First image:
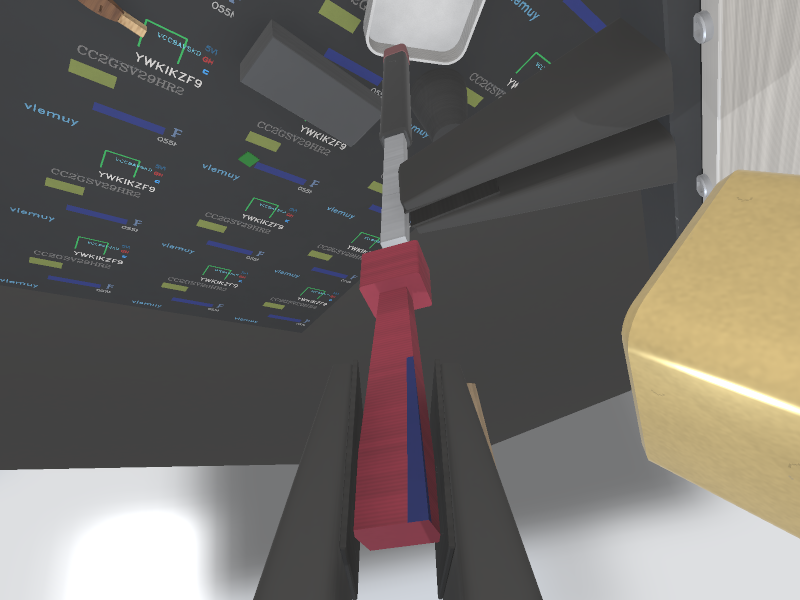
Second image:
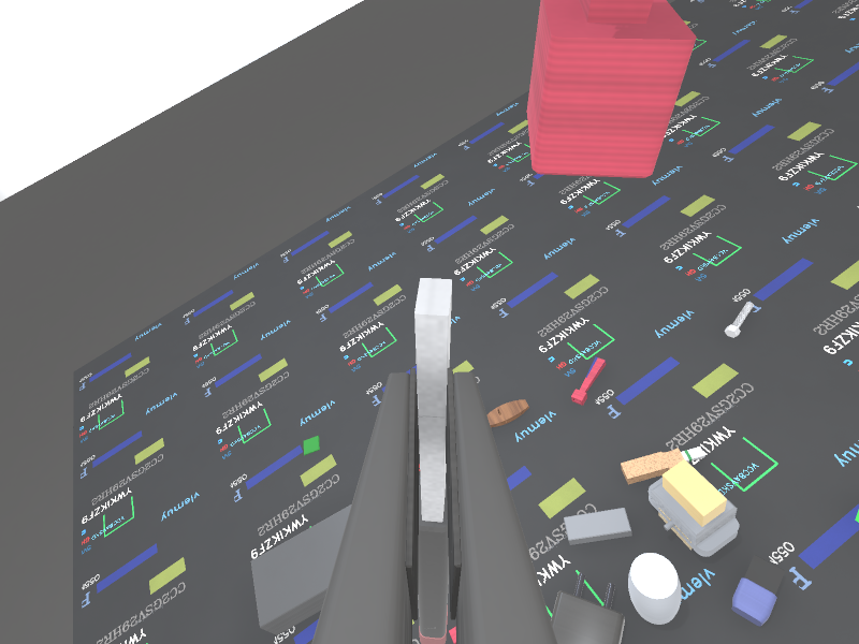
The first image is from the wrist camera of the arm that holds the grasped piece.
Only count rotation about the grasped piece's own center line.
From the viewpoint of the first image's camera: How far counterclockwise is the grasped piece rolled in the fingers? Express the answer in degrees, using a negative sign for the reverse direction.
+19
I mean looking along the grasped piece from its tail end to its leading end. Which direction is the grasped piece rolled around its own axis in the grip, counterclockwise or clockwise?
counterclockwise
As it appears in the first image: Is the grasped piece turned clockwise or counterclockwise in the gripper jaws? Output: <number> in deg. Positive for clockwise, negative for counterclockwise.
-19
